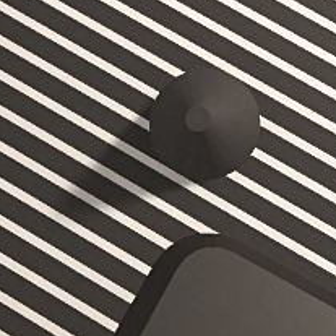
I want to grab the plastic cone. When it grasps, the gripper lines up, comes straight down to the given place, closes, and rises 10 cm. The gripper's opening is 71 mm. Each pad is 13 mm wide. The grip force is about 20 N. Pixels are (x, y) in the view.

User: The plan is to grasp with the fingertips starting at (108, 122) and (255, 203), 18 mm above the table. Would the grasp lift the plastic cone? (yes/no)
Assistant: no
